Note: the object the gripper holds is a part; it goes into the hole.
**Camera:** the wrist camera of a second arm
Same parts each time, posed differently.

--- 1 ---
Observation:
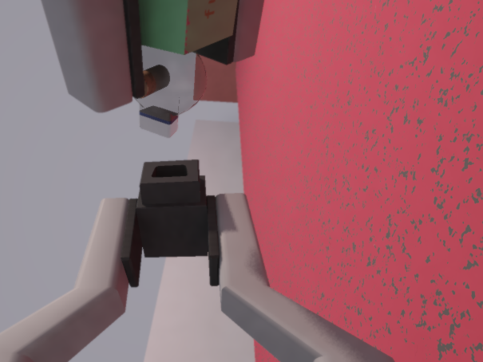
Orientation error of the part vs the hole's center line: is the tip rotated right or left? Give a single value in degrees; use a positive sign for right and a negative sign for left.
-7
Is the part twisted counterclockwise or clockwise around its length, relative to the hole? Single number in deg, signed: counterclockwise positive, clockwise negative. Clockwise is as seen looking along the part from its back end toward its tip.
-32
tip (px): (159, 129)
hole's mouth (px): (170, 171)
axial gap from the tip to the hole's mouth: 11.3 mm

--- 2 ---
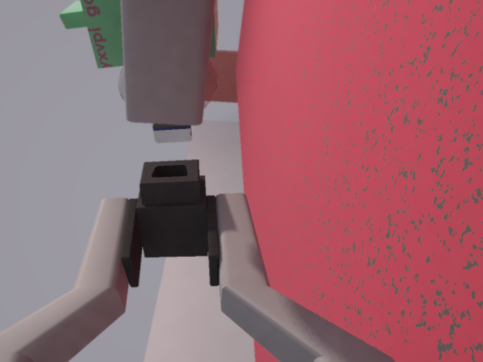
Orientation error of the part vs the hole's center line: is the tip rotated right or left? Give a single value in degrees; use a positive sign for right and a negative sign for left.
3
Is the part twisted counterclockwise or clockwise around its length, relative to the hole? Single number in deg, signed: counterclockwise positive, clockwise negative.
-5
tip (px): (174, 137)
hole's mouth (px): (170, 171)
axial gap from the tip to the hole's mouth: 9.3 mm
